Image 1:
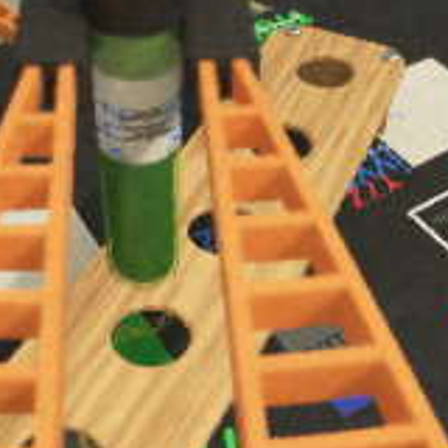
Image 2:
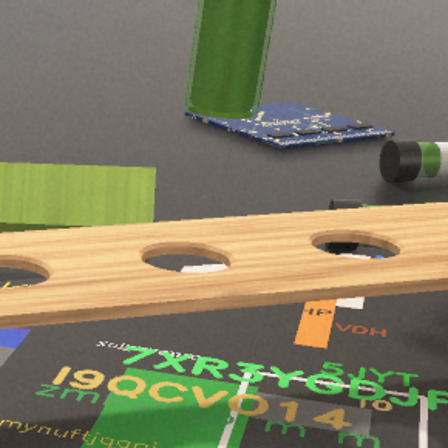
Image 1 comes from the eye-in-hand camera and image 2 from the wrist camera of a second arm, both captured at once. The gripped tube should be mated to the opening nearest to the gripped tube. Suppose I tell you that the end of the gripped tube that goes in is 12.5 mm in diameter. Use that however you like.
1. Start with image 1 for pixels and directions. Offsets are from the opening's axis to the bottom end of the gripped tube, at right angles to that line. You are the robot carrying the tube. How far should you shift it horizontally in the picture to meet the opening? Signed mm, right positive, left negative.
+1.2 mm

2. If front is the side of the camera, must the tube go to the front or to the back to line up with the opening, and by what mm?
To the back, 4.0 mm.

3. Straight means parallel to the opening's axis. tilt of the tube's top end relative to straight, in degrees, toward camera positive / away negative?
+3.0°
